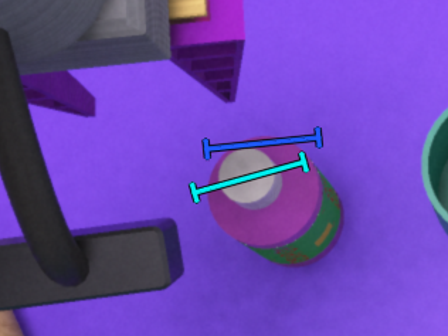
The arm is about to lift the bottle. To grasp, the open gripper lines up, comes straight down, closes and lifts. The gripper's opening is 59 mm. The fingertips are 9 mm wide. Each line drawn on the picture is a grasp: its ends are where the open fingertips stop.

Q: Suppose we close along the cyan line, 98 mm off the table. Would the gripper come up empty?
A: No
